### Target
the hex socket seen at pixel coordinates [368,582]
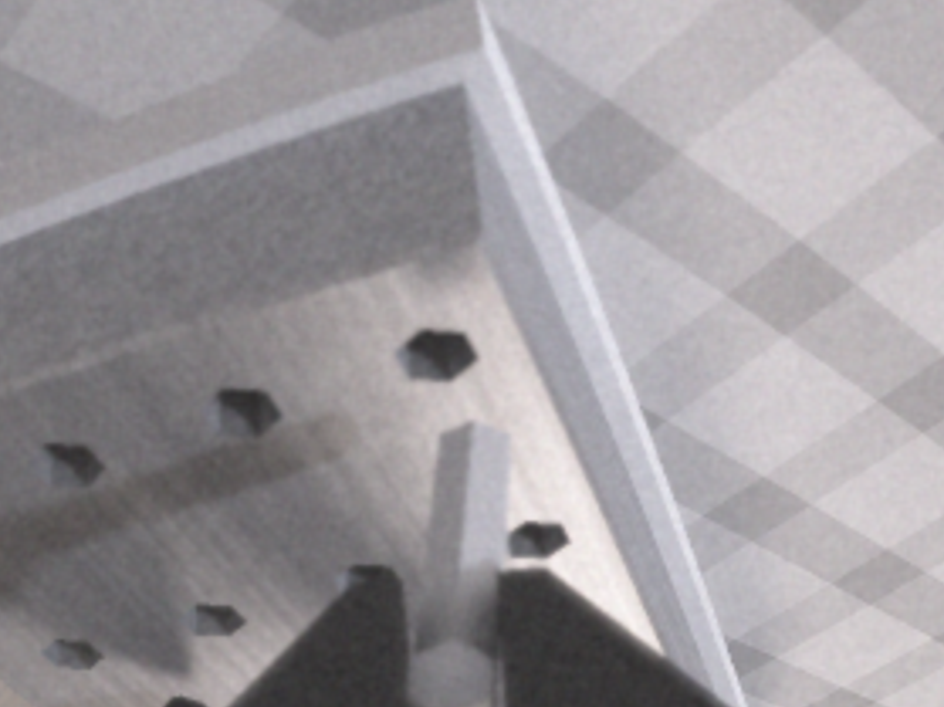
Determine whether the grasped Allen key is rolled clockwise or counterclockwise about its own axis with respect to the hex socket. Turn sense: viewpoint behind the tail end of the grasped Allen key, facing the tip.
Clockwise

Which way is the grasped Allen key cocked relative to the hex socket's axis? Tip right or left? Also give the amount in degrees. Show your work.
Tip at [476, 445]
20 mm back along its center line: [461, 607]
If it were straight, that would be at [493, 619]
The difference has a component of 31.7 px left
At about 11.27 px/mm, that's 31.7 / 11.27 = 2.8 mm
Its tail end leans asin(2.8 / 20) = 8° that way, so its tip points right
So: 8° right

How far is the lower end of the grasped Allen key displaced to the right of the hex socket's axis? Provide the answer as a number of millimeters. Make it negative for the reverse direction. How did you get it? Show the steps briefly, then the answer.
Tip at [476, 445], hex socket at [368, 582]
Gap along the axis ≈ 8.3 mm
Pushed straight in, it lands at [469, 381]
Its miss has a component of 112.8 px right
Scale that way ≈ 8.97 px/mm
Offset = 112.8 / 8.97 = 12.6 mm
So: +12.6

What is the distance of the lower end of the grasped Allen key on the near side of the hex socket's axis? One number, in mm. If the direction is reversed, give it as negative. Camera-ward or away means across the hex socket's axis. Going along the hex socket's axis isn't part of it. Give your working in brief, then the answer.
Tip at [476, 445], hex socket at [368, 582]
Gap along the axis ≈ 8.3 mm
Pushed straight in, it lands at [469, 381]
Its miss has a component of 192.6 px to the near side
Scale that way ≈ 5.38 px/mm
Offset = 192.6 / 5.38 = 35.8 mm
So: +35.8

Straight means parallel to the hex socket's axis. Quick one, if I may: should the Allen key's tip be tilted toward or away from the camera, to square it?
Toward

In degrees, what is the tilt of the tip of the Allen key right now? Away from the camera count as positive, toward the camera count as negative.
+5°
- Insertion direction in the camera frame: [-0.06, -0.81, 0.59]
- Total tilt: 10°
